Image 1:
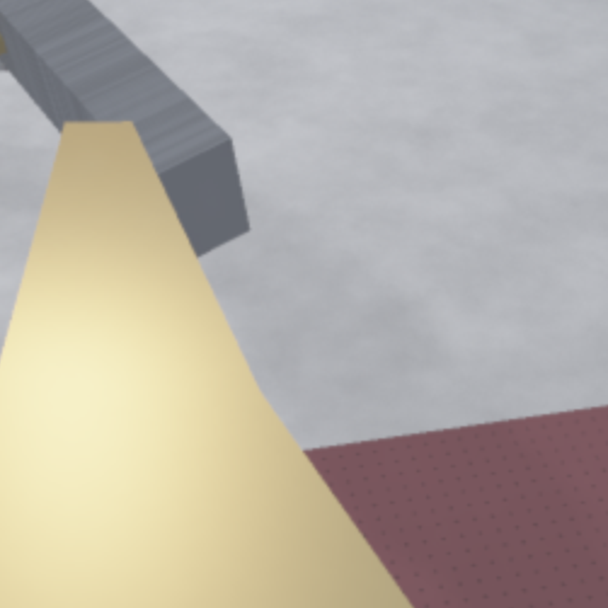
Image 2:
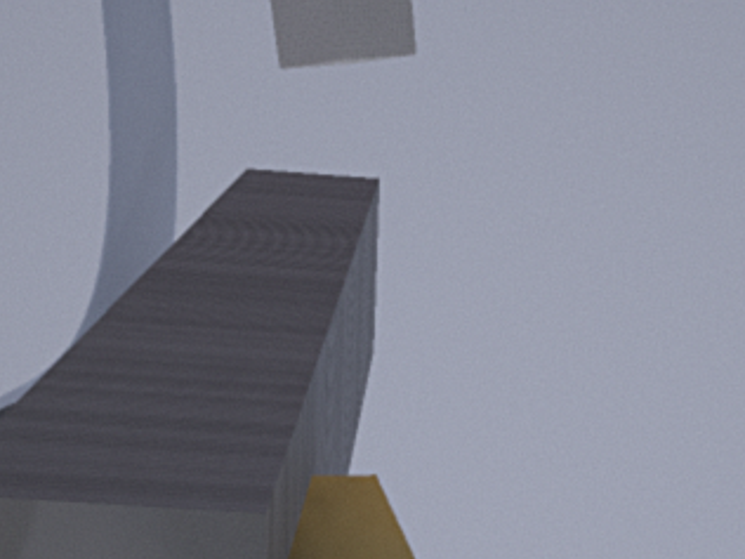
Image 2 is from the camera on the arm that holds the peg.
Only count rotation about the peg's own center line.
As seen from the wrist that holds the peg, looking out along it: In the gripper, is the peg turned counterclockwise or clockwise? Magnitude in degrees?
4° clockwise
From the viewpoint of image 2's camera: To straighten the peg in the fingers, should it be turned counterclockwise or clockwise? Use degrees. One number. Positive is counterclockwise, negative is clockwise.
4
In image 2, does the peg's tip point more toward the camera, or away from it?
Away
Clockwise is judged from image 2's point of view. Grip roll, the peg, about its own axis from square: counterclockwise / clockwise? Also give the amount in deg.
4° clockwise
